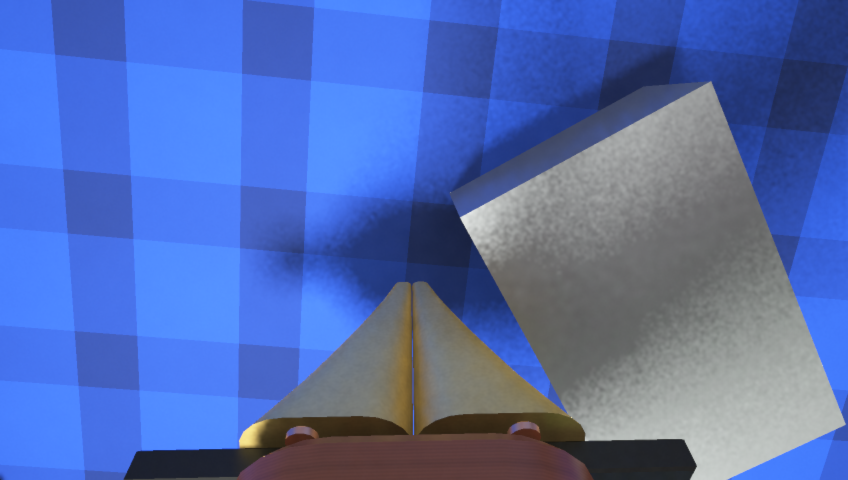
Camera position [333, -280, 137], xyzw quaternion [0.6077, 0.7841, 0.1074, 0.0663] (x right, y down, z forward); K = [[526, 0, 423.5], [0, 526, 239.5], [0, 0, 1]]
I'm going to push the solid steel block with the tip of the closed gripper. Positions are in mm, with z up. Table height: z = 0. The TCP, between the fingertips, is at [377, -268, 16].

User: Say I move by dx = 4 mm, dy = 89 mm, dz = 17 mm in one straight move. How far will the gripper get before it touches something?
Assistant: About 18 mm

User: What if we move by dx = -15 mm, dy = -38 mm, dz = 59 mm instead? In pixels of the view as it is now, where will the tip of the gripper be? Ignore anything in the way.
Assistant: [140, 285]

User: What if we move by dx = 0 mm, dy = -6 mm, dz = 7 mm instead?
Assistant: [385, 302]

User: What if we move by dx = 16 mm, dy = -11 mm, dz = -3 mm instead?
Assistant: [353, 342]

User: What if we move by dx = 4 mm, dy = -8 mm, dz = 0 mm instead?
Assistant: [375, 306]

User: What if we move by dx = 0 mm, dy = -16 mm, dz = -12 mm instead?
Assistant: [353, 267]
